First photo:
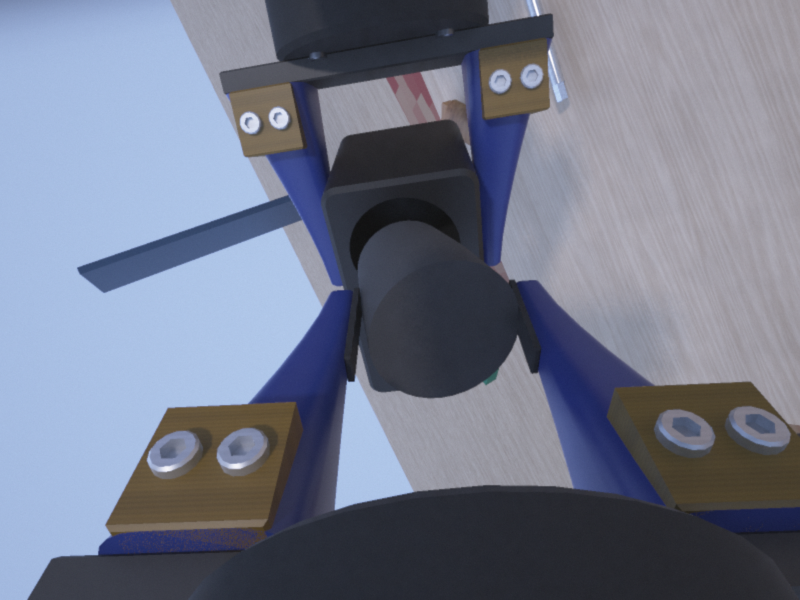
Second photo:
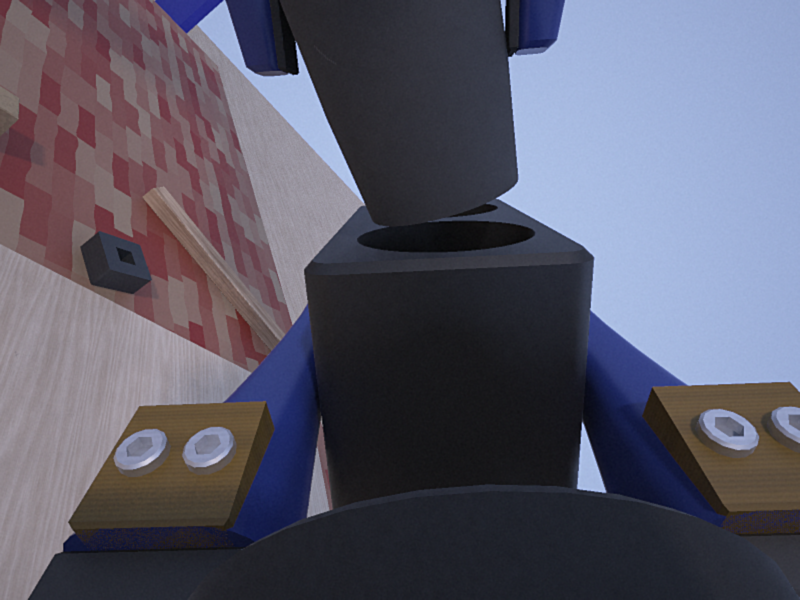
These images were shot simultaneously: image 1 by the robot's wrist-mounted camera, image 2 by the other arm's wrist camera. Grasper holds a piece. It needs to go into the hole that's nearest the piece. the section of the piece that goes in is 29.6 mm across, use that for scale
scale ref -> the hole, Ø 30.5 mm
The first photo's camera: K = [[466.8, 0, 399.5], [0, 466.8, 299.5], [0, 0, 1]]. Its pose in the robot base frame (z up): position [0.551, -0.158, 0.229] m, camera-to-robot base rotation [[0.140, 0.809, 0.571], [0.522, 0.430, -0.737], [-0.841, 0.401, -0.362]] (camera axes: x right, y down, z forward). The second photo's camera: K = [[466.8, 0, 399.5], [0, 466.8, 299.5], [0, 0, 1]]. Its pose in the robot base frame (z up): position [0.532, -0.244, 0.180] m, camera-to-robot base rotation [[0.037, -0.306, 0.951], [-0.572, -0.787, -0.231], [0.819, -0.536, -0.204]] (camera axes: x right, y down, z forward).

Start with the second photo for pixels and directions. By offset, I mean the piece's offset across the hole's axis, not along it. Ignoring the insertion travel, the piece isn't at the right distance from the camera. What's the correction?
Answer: Bring it closer to the camera.

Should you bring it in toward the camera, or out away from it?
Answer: In toward the camera

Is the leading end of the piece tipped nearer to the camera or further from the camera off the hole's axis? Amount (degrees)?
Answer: further, 8 degrees

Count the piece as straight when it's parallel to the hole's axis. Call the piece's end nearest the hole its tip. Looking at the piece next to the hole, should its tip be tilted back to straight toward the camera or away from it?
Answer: Its tip should be tilted back toward the camera.

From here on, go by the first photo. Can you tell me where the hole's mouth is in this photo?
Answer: x=405, y=249

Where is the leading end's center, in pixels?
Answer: x=406, y=268

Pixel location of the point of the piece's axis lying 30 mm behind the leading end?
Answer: x=438, y=320

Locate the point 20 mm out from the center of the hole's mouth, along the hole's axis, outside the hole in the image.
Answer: x=405, y=290

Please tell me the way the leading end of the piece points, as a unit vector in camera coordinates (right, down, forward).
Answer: [-0.21, -0.43, 0.88]

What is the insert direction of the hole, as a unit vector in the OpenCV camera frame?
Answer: [0.00, -0.58, 0.82]

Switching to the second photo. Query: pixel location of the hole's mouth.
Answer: x=444, y=233

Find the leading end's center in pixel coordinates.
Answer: x=443, y=197

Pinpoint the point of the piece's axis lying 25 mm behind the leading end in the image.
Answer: x=401, y=40

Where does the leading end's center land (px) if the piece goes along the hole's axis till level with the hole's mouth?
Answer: x=443, y=231

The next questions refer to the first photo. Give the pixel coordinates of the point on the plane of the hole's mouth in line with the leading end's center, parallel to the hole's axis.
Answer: x=406, y=256

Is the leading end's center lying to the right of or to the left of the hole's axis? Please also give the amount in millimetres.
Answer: right, 0.2 mm

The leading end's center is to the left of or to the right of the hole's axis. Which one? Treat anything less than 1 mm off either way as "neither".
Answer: neither

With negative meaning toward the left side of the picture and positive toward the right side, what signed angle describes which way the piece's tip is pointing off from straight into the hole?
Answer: -12°
